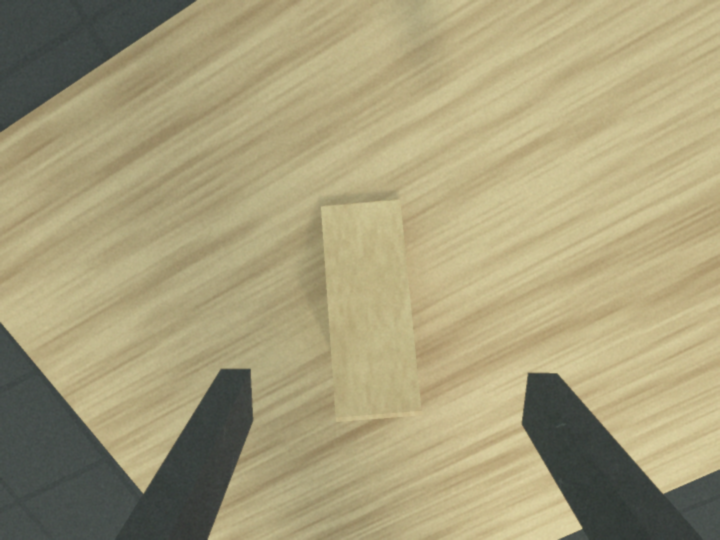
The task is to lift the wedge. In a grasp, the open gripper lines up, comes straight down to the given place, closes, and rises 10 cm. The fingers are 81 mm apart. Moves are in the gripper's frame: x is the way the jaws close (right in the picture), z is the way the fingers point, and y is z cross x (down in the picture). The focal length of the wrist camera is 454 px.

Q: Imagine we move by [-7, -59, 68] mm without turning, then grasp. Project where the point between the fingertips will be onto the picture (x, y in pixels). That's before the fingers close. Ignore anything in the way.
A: [366, 179]

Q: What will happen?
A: The fingers miss it, and close on air.

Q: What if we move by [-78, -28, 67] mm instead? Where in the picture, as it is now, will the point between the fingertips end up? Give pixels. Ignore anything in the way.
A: [195, 249]

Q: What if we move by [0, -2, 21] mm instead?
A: [384, 357]

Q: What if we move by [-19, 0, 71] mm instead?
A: [336, 310]
